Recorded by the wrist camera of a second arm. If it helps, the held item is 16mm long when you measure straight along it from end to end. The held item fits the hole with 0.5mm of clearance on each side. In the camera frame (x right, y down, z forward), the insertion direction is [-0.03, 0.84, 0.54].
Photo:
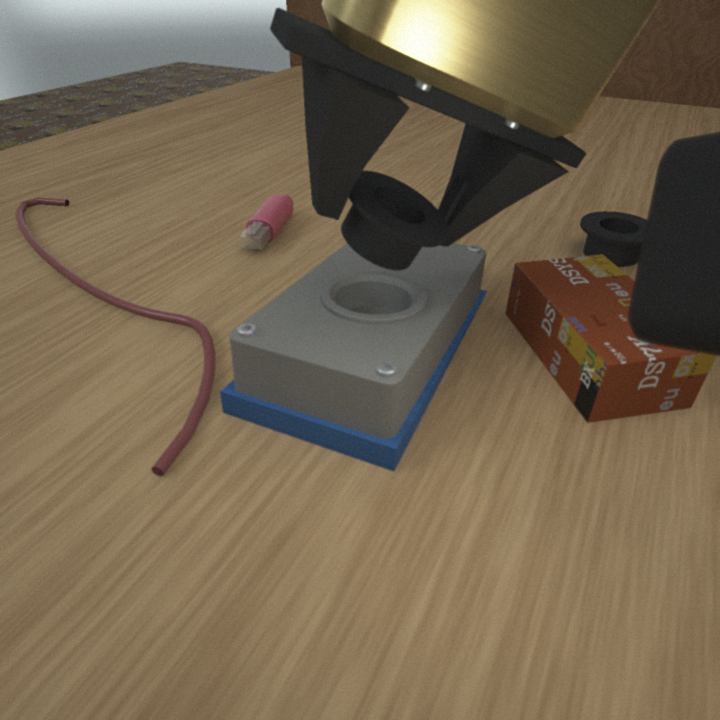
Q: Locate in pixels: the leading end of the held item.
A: [377, 243]

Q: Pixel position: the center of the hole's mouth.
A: [373, 293]

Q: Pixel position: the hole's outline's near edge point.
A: [372, 311]

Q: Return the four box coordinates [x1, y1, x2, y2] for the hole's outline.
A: [334, 276, 412, 311]

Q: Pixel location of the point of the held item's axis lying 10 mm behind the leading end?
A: [390, 220]

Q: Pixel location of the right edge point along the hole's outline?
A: [412, 295]

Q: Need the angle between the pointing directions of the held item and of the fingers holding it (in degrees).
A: 7

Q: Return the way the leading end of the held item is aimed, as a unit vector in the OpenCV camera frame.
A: [-0.44, 0.66, 0.61]

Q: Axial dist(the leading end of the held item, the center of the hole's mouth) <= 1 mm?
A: no

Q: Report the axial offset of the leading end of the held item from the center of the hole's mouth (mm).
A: 19.5

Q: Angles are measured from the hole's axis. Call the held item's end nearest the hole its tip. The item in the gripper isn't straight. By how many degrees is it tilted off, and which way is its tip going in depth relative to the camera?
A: 9°, tip away from the camera

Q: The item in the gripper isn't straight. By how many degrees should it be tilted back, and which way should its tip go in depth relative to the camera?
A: 9°, tip toward the camera

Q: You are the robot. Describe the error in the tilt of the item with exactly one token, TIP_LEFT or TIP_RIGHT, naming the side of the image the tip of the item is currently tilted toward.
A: TIP_LEFT

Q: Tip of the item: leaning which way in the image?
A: Left
